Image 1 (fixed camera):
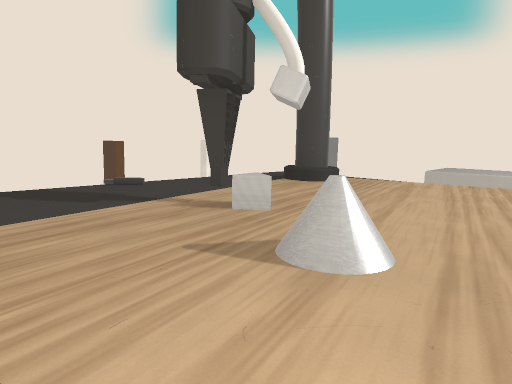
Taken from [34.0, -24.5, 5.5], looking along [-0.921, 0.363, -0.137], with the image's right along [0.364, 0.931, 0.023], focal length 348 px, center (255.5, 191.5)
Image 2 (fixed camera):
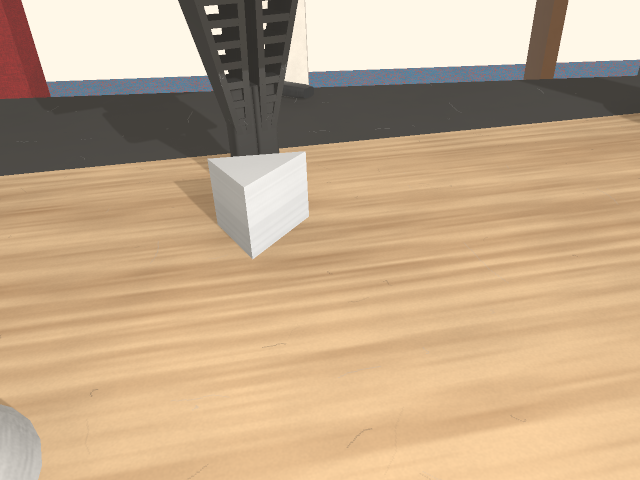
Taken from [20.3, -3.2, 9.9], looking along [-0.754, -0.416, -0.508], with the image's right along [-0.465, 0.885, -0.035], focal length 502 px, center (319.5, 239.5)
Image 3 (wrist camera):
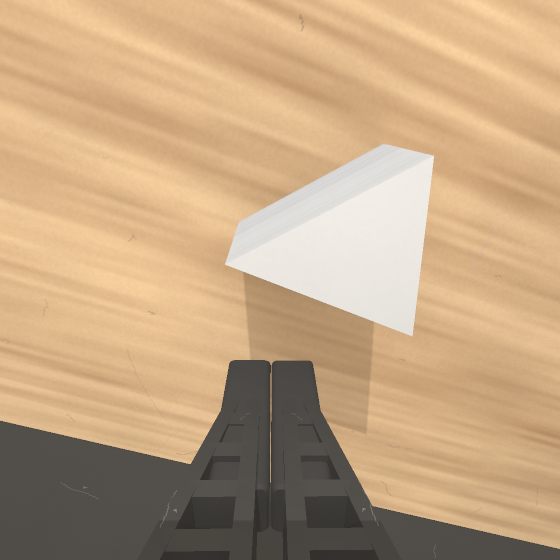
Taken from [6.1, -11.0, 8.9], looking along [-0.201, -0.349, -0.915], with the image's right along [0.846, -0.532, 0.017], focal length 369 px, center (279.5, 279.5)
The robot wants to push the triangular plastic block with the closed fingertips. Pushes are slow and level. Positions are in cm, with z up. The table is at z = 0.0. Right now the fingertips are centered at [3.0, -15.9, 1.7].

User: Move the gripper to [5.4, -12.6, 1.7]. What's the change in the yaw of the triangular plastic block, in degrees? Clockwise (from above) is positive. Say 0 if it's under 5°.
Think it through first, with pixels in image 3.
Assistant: The push goes from [271, 378] to [286, 211].
In image 3, it goes mostly up.
The center of mass is at [342, 234].
The push's line passes left of the center of mass.
Pushing up, left of the center of mass, turns it clockwise.
Answer: 32

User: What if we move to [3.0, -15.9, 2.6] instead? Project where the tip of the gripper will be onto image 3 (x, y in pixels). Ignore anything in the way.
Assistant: [270, 405]

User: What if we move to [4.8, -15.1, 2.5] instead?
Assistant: [327, 338]
